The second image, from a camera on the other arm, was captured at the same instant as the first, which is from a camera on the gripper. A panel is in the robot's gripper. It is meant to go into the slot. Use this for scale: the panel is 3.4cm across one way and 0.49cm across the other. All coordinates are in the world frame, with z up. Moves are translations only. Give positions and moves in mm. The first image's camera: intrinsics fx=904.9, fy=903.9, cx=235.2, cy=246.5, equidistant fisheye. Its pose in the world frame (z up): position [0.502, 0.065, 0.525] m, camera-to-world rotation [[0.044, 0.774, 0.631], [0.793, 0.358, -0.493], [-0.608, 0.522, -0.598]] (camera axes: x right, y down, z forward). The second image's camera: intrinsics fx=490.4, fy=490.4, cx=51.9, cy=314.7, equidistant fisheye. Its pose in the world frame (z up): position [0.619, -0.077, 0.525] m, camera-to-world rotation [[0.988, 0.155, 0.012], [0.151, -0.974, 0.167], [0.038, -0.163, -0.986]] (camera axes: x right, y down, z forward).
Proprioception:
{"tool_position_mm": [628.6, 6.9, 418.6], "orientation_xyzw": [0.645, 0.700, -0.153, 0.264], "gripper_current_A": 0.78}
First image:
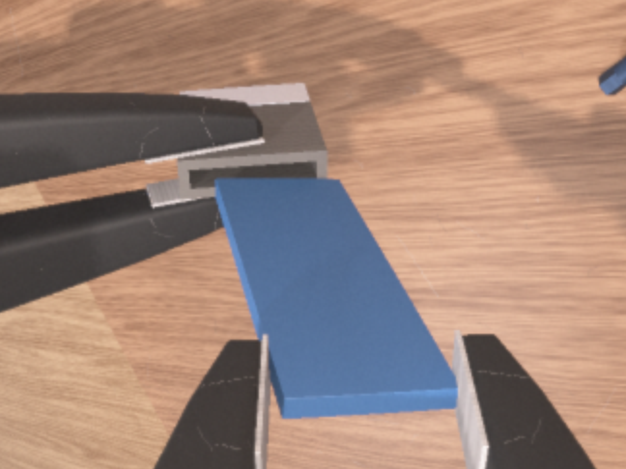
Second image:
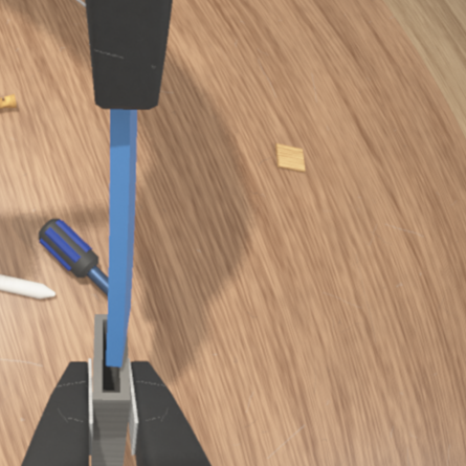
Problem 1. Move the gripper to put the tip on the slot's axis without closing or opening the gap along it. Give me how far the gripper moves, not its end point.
[-2.7, -5.1, 3.7]
